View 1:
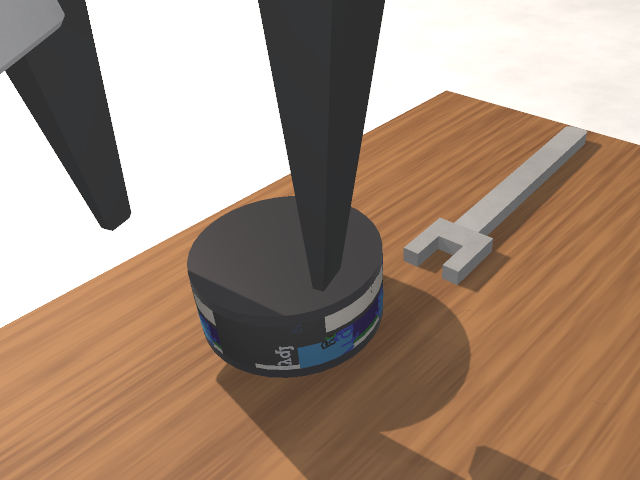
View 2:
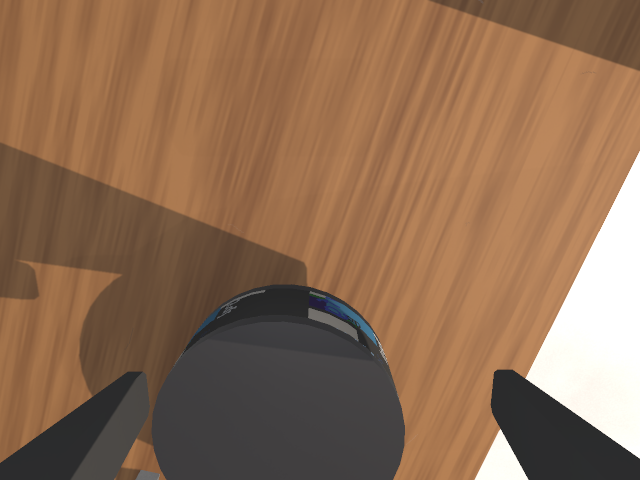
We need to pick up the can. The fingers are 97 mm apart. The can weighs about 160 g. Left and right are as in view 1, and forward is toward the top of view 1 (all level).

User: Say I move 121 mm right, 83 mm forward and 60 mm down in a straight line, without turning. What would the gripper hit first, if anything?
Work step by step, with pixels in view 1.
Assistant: Path of the gripper's tip: (213, 249) to (467, 231)
Height above the table: 51 mm to -9 mm
After 46 mm, a finger hits the can at (210, 226).
Answer: The can
